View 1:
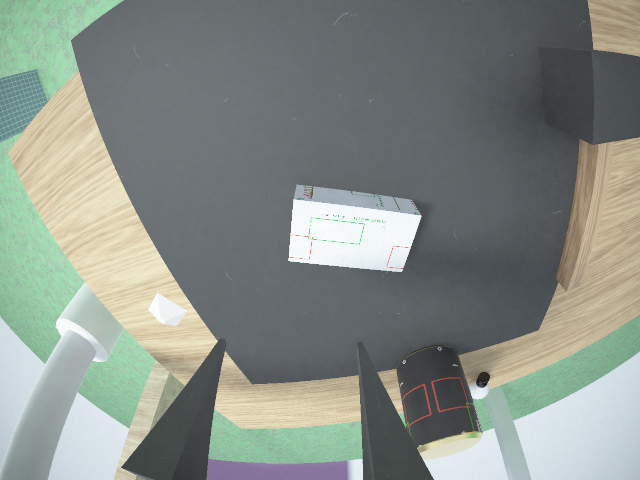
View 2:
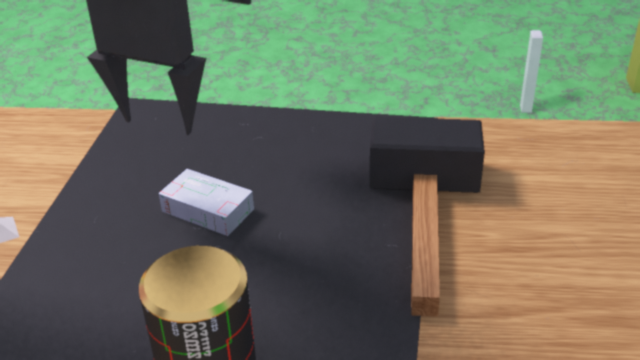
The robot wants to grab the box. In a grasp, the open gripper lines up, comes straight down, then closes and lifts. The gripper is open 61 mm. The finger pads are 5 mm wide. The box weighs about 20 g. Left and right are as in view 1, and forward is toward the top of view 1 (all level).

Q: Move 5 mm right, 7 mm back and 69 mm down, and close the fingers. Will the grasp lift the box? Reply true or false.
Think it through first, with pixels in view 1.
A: Open fingertips: (260, 262) and (354, 262)
Their height above the table: 25 mm
Way in: clear.
Between the pads: nothing. They close 3 mm short of it.
Answer: false
